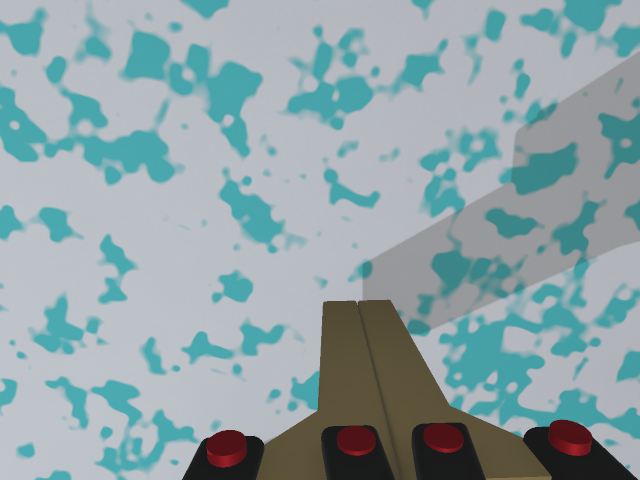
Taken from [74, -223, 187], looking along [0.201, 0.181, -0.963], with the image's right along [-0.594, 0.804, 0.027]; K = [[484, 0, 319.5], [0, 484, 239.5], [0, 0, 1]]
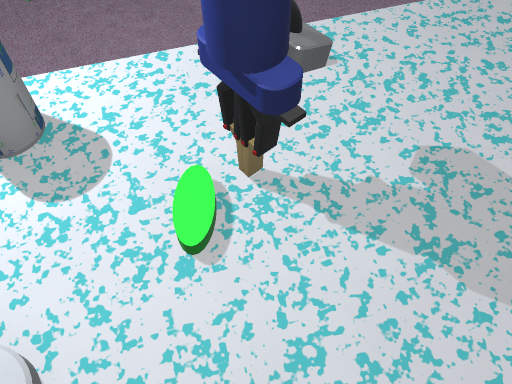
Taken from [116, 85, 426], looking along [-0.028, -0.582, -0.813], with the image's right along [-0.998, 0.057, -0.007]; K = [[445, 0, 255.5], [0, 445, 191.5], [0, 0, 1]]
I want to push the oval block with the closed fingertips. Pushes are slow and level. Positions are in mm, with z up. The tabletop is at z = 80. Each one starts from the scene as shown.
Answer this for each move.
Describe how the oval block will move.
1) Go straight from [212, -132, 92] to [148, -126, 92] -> It slides, and turns counterclockwise by about 50° (seen from above).
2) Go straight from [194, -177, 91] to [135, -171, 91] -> It slides, and turns clockwise by about 50° (seen from above).
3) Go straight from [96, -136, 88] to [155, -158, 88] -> It slides, and turns counterclockwise by about 30° (seen from above).
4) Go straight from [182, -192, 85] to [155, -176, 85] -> It slides, and turns clockwise by about 20° (seen from above).
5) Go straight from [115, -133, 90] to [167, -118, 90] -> It slides, and turns clockwise by about 35° (seen from above).
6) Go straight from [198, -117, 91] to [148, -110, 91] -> It slides, and turns counterclockwise by about 45° (seen from above).
